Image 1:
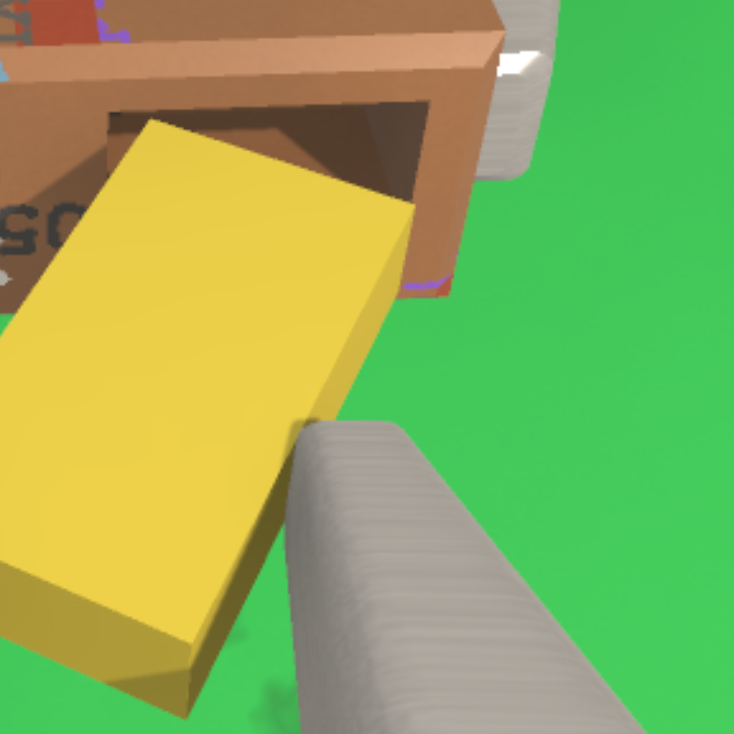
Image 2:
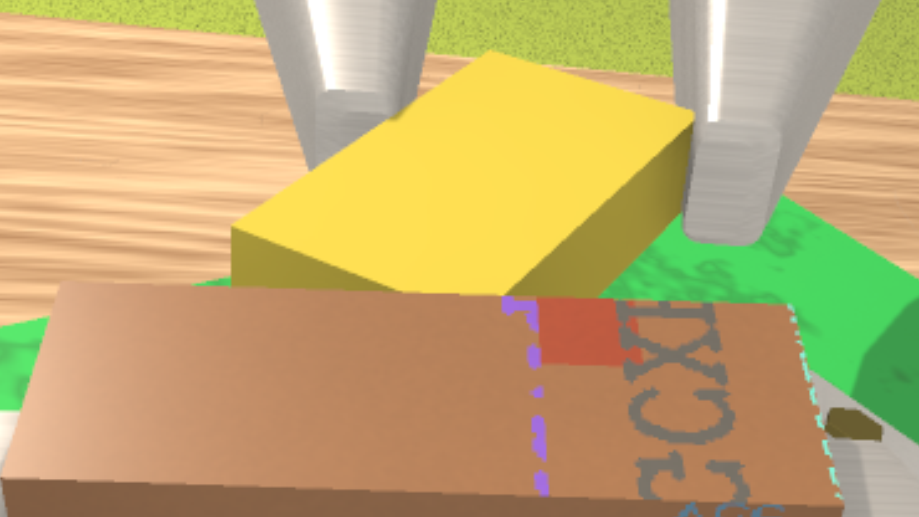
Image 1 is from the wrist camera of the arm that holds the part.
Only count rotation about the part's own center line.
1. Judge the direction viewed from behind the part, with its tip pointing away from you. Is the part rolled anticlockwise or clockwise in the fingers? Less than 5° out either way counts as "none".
none
